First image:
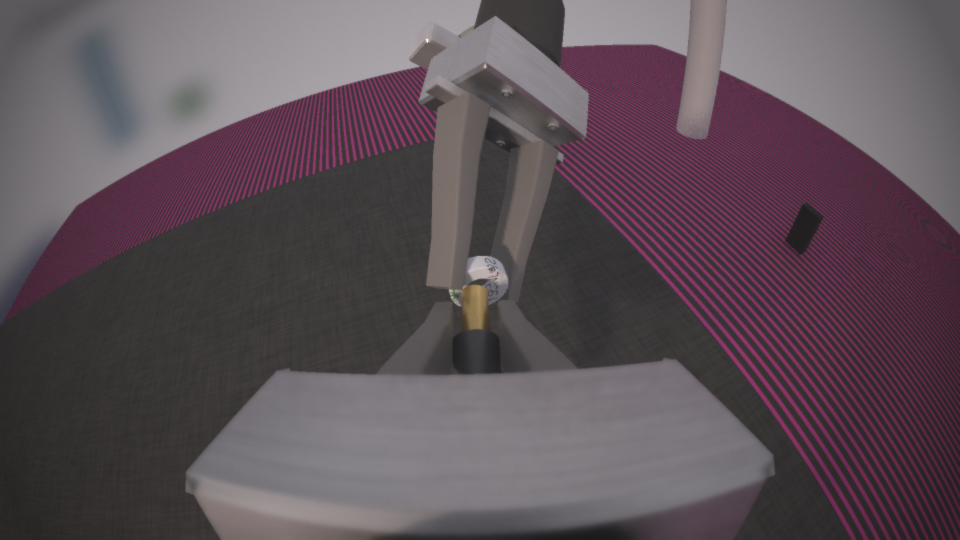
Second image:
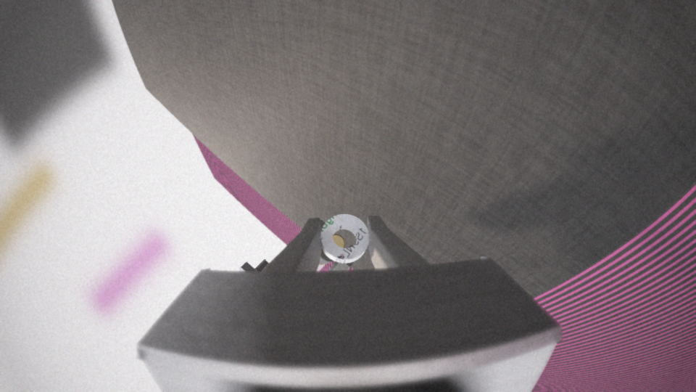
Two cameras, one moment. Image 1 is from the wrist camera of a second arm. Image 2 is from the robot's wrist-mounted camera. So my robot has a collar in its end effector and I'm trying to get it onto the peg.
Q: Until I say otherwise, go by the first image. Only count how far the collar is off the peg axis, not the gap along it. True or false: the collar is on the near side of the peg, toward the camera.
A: False
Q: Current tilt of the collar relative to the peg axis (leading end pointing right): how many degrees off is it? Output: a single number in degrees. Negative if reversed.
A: 12
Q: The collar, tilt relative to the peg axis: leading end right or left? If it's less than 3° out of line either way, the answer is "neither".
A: right
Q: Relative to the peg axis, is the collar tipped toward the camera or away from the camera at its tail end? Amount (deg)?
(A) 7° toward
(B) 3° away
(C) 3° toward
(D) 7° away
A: D
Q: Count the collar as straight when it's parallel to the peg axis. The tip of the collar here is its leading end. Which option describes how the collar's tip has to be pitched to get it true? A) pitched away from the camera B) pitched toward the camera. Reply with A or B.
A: A
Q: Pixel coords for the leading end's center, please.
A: (479, 289)
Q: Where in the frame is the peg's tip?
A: (474, 291)
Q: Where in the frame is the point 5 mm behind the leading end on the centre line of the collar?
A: (477, 281)
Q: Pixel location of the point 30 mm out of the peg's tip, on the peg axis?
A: (473, 239)
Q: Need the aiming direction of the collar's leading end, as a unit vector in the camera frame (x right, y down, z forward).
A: [0.24, 0.70, -0.68]
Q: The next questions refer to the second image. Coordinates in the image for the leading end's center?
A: (344, 240)
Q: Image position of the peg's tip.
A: (335, 243)
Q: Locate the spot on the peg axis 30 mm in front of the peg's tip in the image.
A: (345, 236)
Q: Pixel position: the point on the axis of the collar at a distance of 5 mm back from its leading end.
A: (344, 237)
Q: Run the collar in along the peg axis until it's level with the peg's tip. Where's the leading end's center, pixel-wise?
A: (342, 241)
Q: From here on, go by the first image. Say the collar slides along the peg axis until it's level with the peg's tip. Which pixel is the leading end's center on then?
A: (480, 295)
